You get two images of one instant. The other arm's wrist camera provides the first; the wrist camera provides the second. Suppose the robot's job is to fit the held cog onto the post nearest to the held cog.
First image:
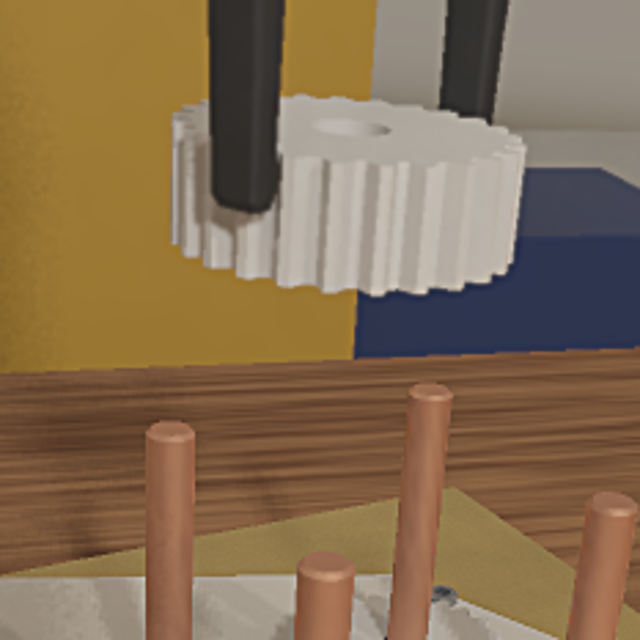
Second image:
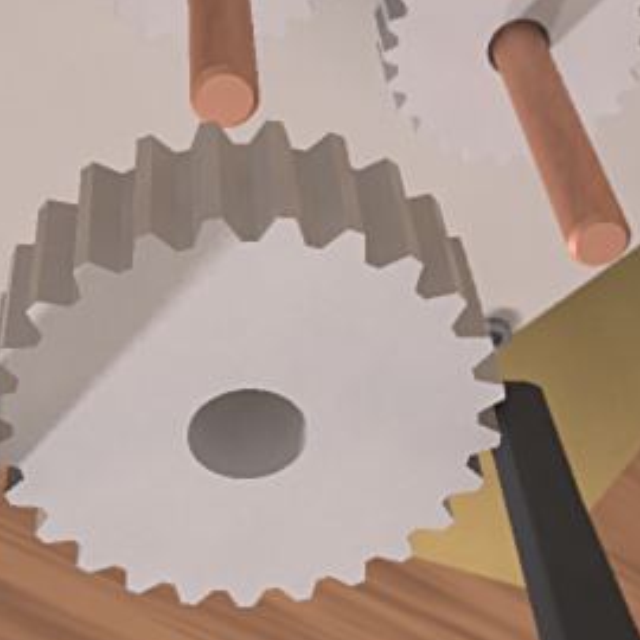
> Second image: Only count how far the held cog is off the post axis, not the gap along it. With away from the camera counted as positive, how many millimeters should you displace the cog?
1 mm
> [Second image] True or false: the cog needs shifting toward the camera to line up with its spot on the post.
False
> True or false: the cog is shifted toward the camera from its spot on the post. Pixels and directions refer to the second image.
True
